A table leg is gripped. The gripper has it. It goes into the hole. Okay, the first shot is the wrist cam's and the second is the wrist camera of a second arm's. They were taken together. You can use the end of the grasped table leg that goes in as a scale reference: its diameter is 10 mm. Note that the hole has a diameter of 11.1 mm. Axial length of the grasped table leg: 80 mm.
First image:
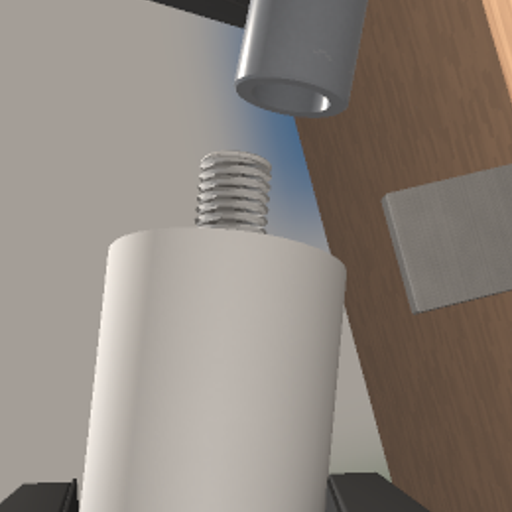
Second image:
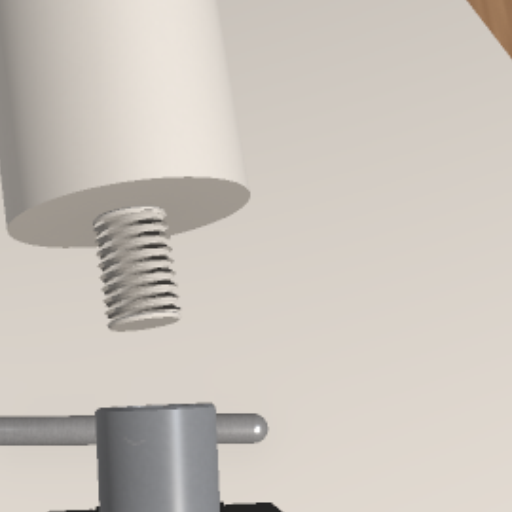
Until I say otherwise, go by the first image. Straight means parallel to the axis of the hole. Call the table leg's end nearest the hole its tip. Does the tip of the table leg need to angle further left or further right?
Further right

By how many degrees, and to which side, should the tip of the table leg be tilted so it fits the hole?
5° to the right

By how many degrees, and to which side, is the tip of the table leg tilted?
5° to the left

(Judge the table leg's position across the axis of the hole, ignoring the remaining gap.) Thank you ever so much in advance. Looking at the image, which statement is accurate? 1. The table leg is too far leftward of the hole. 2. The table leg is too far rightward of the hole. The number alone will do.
1

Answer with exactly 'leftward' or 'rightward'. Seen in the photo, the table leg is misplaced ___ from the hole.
leftward

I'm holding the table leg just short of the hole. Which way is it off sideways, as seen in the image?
Left.

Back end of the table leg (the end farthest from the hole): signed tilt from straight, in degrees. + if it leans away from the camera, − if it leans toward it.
-6°

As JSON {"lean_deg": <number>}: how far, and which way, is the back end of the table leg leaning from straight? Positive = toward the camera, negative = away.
{"lean_deg": 6}

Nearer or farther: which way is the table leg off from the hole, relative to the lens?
Nearer

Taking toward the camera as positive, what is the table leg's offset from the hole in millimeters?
1 mm

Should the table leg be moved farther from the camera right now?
Yes
